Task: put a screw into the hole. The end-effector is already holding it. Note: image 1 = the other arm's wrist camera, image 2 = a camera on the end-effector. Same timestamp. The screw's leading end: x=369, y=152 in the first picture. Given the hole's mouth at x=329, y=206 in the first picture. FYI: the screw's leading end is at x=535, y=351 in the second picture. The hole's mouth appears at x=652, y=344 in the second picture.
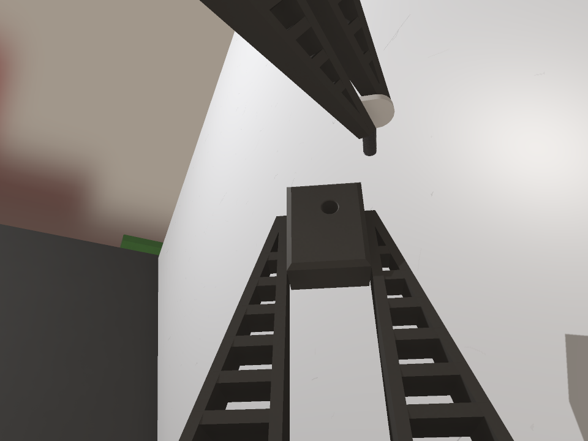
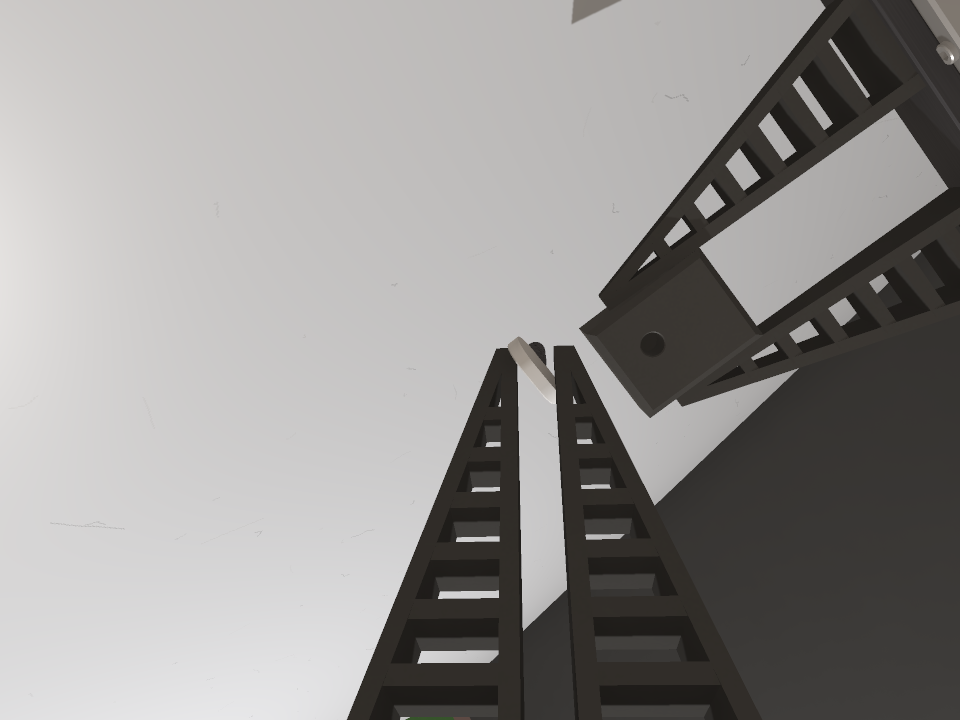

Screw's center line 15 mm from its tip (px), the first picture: x=368, y=119
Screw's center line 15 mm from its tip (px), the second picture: x=536, y=367
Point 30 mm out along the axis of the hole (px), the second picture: x=685, y=362
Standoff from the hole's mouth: 0.4 mm
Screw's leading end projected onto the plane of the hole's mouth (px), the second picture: x=535, y=351
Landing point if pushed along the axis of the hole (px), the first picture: x=369, y=152
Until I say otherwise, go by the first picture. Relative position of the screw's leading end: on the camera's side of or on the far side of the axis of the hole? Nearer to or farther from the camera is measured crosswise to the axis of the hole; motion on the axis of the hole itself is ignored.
Far side
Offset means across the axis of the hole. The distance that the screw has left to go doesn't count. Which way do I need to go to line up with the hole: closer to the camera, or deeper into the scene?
Closer to the camera.
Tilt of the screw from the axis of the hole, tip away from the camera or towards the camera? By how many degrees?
6° towards
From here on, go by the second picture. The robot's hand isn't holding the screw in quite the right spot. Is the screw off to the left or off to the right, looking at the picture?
It's off to the left.
